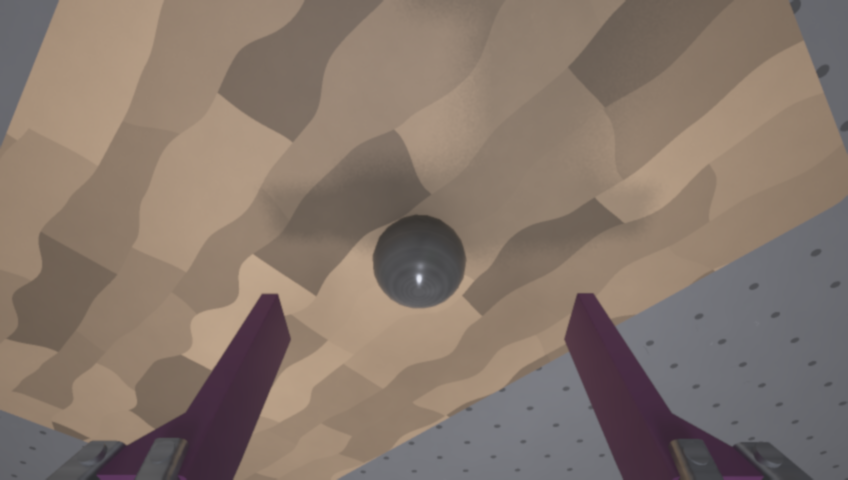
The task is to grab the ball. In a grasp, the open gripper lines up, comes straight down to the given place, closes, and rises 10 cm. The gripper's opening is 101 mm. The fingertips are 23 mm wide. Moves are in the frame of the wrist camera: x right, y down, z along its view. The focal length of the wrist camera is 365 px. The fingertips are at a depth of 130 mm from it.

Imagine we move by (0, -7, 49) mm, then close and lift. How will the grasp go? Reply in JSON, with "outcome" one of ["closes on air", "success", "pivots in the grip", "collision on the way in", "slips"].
{"outcome": "success"}
